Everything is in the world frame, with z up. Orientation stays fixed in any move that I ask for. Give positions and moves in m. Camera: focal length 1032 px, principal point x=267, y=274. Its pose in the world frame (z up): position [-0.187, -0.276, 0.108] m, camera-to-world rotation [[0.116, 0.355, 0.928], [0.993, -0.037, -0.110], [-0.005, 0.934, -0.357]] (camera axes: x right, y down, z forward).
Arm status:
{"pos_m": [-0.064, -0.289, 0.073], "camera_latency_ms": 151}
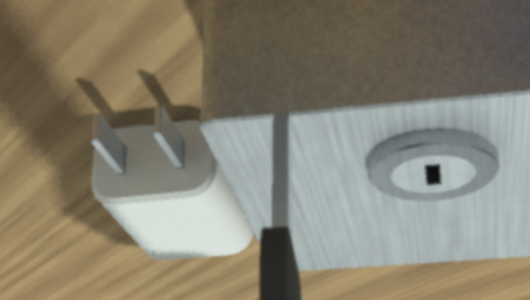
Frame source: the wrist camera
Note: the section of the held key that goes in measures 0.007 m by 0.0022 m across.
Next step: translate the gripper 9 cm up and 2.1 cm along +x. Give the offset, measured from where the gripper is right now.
[0.021, 0.000, 0.090]
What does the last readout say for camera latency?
151 ms
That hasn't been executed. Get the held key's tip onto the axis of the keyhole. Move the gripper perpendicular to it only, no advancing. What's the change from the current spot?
[0.021, 0.021, 0.000]
